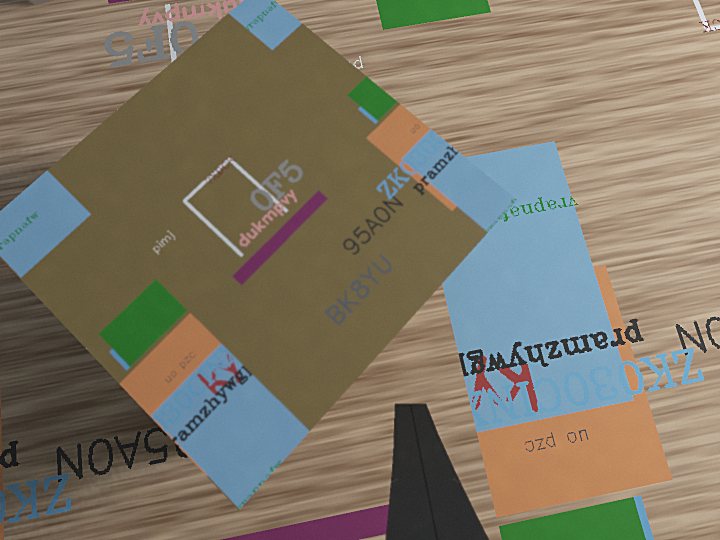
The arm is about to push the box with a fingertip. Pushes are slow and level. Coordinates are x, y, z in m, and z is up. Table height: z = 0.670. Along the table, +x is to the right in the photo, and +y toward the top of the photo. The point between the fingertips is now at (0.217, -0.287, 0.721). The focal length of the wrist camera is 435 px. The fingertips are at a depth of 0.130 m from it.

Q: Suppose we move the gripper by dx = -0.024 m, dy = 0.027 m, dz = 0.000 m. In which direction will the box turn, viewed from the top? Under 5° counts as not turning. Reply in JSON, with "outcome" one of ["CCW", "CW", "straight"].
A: {"outcome": "straight"}
